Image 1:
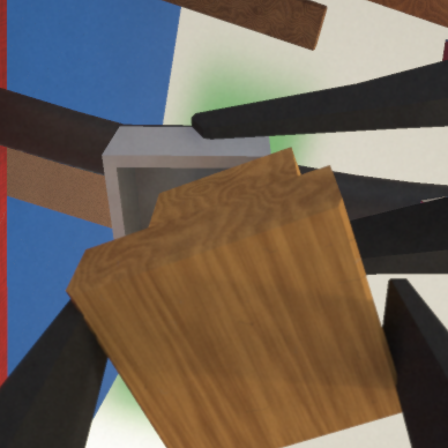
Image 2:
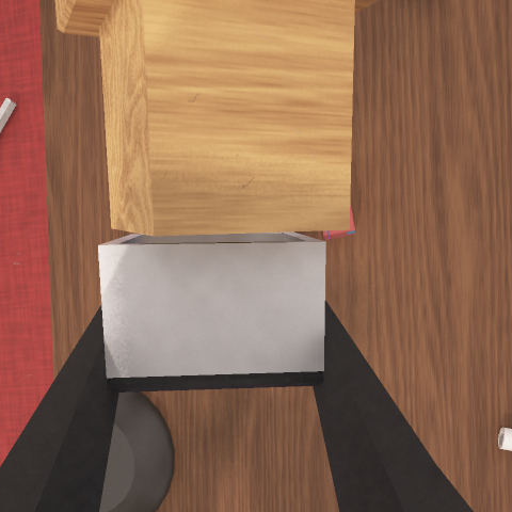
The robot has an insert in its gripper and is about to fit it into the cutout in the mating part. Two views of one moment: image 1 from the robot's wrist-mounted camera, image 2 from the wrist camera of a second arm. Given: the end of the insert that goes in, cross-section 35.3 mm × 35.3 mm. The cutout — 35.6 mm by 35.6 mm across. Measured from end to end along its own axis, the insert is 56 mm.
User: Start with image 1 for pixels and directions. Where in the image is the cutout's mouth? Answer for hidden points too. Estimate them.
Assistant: (192, 232)
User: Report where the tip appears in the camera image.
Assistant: (249, 230)
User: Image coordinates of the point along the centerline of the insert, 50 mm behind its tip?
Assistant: (251, 340)
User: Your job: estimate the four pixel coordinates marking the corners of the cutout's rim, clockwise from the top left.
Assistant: (116, 167), (258, 168), (258, 288), (132, 289)
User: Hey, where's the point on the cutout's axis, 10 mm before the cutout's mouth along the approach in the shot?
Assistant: (189, 249)
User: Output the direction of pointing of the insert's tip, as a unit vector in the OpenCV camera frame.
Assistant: [-0.07, -0.53, 0.84]
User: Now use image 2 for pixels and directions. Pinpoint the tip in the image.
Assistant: (220, 229)
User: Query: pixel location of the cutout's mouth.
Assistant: (213, 237)
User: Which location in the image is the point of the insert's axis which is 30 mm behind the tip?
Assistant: (217, 63)
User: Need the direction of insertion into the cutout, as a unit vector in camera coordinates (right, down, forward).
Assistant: [0.01, 0.98, 0.20]
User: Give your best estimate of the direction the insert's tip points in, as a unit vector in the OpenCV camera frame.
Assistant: [0.01, 0.98, 0.20]
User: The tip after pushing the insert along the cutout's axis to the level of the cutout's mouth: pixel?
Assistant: (221, 241)
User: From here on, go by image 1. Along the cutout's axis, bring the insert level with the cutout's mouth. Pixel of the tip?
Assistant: (249, 227)
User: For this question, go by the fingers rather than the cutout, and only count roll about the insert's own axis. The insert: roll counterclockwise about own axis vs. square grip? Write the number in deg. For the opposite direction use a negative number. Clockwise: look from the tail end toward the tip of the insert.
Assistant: 20
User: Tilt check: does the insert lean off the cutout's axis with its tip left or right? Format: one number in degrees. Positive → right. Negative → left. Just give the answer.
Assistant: 0
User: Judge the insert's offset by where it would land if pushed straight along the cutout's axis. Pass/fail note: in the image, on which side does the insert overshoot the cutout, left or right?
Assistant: Right
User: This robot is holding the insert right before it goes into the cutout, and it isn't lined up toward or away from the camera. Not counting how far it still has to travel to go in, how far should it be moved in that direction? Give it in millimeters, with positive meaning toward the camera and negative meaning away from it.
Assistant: -3.1 mm
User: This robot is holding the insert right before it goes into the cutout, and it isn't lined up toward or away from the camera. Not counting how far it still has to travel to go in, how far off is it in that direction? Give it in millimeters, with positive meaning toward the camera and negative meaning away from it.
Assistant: +3.1 mm
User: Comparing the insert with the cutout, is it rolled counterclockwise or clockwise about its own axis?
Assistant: counterclockwise
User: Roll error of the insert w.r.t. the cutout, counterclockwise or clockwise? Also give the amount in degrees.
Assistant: counterclockwise, 20°
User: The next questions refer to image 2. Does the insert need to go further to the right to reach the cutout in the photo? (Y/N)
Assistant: N
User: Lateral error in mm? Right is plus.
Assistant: 1.6 mm
